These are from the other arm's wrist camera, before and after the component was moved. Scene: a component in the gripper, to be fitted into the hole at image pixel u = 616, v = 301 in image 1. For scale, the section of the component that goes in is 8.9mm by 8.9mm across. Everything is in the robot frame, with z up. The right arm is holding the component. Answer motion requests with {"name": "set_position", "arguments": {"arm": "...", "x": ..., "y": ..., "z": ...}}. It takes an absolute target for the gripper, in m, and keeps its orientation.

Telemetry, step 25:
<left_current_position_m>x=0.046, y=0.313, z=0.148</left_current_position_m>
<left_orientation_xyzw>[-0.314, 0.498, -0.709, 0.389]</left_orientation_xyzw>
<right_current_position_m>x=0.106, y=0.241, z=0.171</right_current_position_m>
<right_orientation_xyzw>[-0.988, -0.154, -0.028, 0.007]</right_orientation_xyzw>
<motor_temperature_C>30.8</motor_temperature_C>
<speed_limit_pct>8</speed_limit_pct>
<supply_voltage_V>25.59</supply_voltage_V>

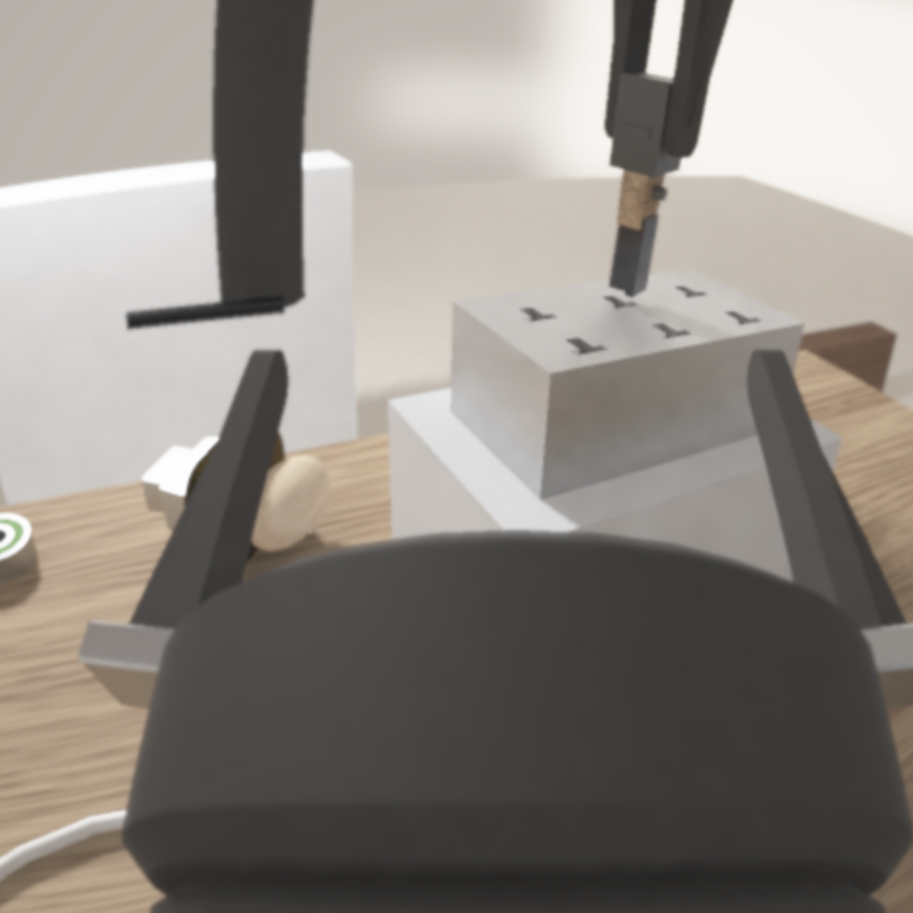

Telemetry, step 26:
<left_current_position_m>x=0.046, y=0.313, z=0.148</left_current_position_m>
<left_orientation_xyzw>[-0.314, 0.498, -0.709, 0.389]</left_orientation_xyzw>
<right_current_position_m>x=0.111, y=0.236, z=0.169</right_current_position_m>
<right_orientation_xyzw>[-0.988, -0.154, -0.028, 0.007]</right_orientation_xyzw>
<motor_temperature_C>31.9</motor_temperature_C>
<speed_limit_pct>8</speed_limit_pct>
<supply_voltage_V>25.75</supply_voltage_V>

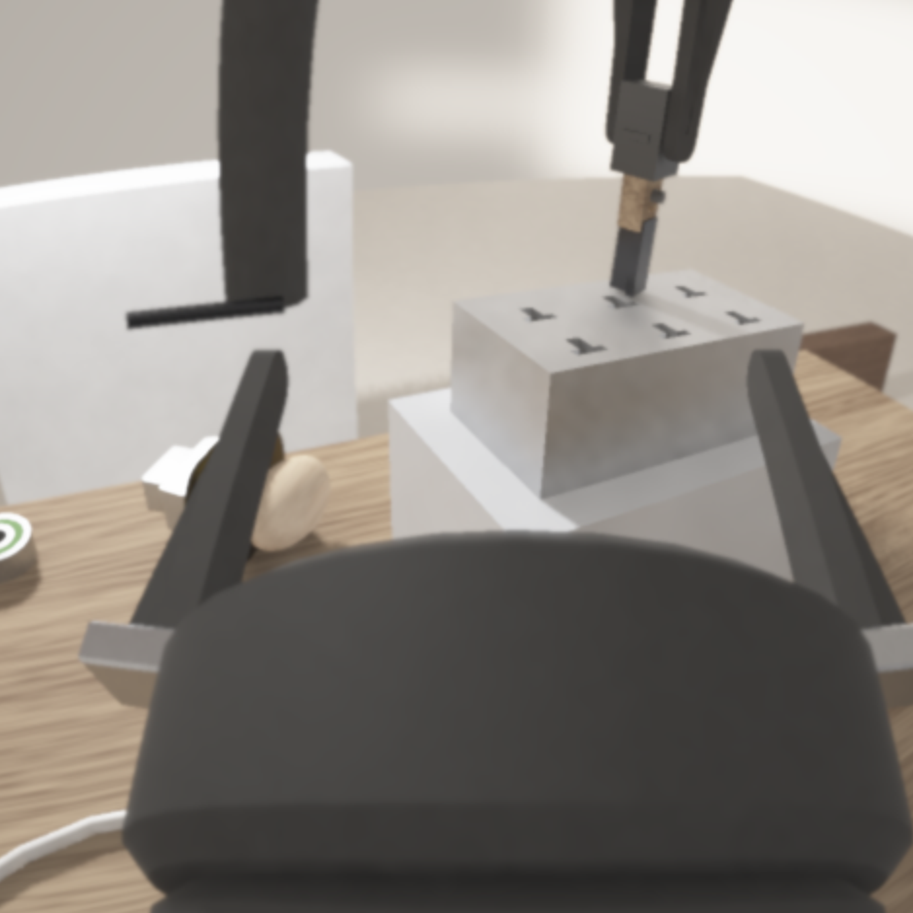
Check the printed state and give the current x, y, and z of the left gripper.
x=0.046, y=0.313, z=0.148
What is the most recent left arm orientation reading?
[-0.314, 0.498, -0.709, 0.389]
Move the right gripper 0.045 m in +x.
{"name": "set_position", "arguments": {"arm": "right", "x": 0.156, "y": 0.236, "z": 0.169}}
